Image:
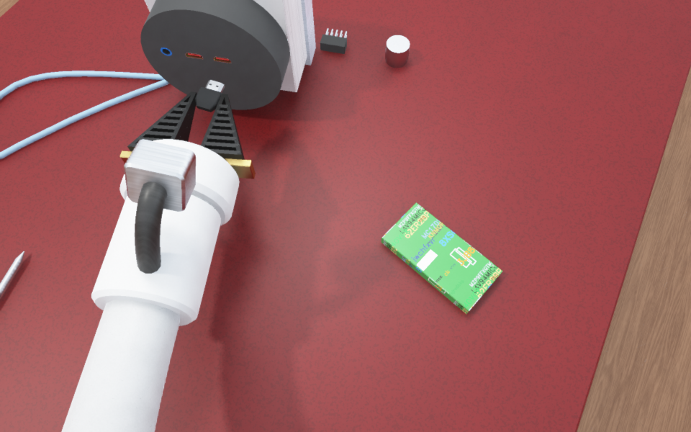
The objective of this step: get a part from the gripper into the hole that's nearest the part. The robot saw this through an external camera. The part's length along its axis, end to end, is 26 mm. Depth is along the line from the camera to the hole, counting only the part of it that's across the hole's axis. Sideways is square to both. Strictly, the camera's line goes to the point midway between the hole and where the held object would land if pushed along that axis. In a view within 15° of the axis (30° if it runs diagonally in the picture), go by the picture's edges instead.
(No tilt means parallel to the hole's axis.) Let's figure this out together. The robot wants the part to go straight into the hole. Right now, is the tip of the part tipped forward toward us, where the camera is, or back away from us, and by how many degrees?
Forward toward us, 10 degrees.

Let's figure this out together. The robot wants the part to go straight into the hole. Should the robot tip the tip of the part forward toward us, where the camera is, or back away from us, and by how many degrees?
Back away from us, 10 degrees.

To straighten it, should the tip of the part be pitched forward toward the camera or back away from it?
The tip should be pitched back away from the camera.

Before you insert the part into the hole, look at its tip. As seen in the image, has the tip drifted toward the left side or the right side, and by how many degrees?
The right side, 5 degrees

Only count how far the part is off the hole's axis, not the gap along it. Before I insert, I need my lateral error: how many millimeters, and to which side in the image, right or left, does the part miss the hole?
2 mm, right
